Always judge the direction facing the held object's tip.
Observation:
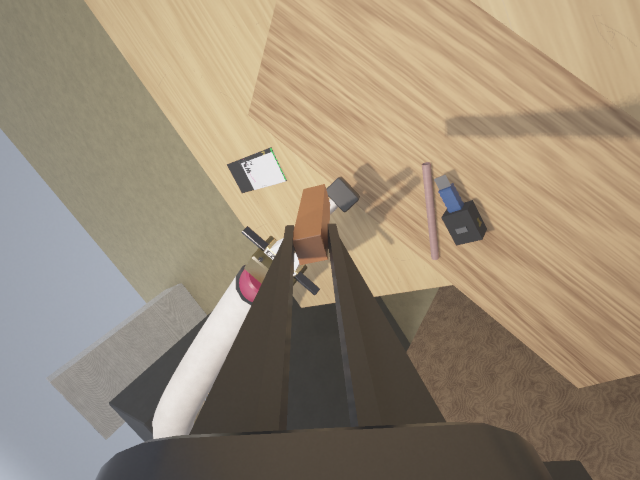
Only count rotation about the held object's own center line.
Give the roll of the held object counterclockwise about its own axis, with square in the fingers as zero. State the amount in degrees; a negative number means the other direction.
-13.7
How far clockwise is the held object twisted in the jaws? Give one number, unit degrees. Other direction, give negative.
13.7
